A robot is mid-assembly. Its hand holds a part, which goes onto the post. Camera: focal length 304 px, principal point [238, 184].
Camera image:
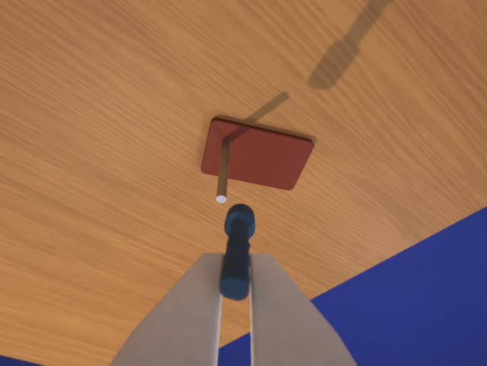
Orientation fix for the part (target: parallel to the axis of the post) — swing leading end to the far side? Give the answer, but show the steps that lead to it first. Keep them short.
If it were straight, the part would be seen about 47° from end-on
It's seen about 14° from end-on
Its back end leans 47 - 14 = 33° to the near side, so its leading end points to the far side
Answer: no

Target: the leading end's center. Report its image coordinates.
[240, 217]

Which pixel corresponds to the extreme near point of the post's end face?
[221, 195]

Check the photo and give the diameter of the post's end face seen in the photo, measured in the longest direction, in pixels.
10

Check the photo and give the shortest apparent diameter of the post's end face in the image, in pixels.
8

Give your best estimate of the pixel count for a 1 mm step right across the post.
1.7

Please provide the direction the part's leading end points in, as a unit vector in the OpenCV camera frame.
[0.03, -0.14, 0.99]

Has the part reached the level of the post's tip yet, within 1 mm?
no

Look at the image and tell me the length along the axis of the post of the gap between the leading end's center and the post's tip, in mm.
14.9

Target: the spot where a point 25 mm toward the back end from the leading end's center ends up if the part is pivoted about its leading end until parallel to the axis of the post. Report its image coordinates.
[240, 255]

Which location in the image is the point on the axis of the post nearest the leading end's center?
[219, 218]

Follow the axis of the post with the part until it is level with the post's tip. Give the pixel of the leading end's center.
[240, 198]

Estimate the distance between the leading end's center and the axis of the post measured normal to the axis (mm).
11.4
